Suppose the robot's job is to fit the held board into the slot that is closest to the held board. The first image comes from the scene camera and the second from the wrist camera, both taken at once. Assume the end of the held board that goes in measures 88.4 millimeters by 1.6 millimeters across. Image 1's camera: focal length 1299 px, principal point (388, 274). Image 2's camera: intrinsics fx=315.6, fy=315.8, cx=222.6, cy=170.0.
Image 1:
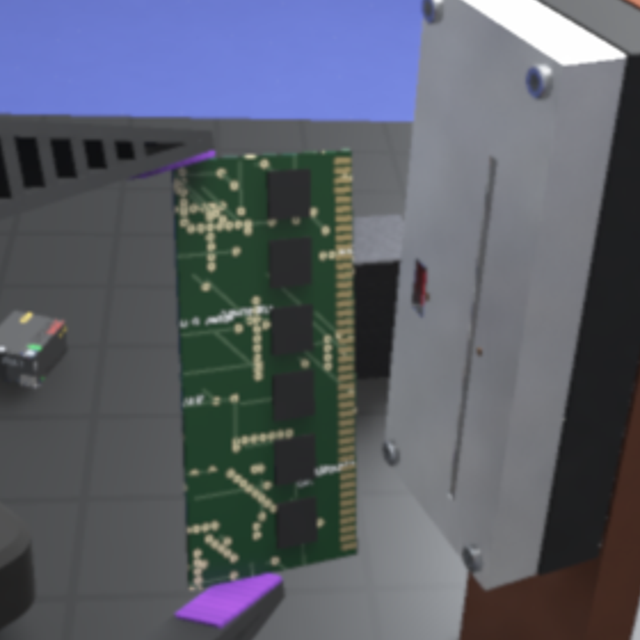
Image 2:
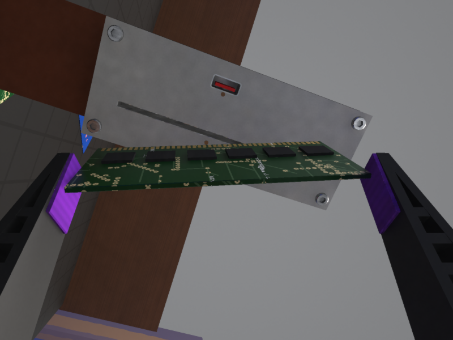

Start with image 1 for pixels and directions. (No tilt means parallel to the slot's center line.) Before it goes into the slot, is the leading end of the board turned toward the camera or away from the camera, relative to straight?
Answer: away

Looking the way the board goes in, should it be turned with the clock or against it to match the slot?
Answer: With it

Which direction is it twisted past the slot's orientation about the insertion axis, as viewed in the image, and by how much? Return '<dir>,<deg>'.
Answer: counterclockwise,19

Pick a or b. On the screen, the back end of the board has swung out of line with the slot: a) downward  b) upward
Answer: b

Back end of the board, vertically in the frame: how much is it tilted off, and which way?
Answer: 4°, up

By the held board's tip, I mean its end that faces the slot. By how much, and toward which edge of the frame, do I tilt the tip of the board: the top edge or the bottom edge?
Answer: 4° toward the top edge

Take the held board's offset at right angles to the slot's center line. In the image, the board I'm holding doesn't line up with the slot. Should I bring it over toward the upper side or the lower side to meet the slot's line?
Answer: lower

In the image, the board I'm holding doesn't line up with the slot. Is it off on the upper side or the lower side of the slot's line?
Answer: upper
